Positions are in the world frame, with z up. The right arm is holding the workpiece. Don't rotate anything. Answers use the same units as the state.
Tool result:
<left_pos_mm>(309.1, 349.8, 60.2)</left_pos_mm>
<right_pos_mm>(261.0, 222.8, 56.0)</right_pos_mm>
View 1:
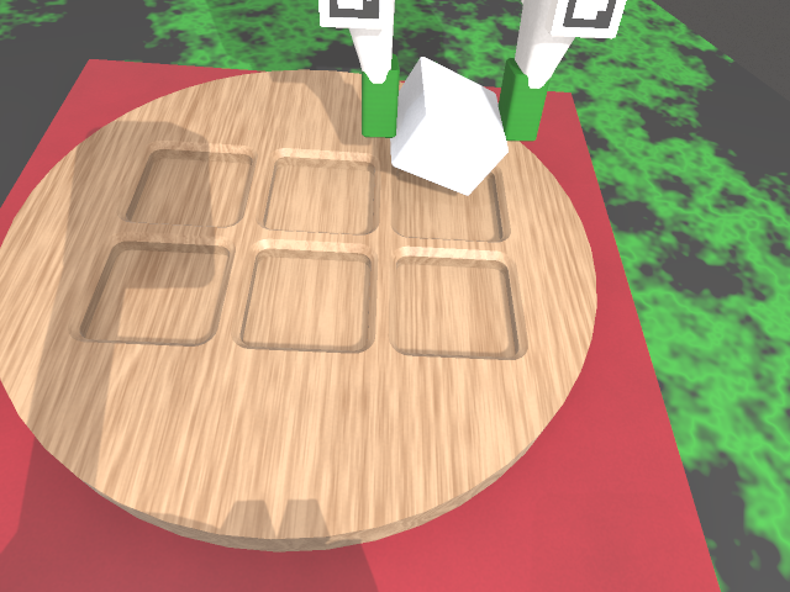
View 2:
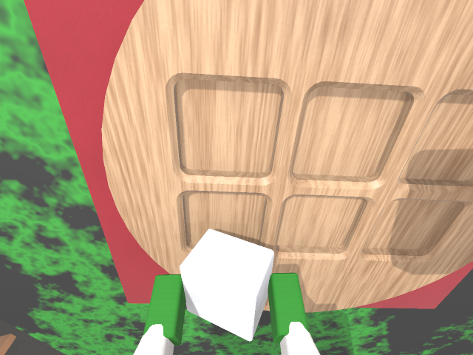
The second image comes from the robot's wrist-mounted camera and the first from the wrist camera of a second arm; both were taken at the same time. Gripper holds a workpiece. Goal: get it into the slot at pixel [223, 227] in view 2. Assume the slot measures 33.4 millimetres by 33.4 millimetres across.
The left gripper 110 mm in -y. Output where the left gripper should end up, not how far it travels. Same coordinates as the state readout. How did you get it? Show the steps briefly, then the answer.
Now at (309.1, 349.8, 60.2)
Move by (0.0, -110.0, 0.0)
x: 309.1 + 0.0 = 309.1
y: 349.8 - 110.0 = 239.8
z: 60.2 + 0.0 = 60.2
So: (309.1, 239.8, 60.2)
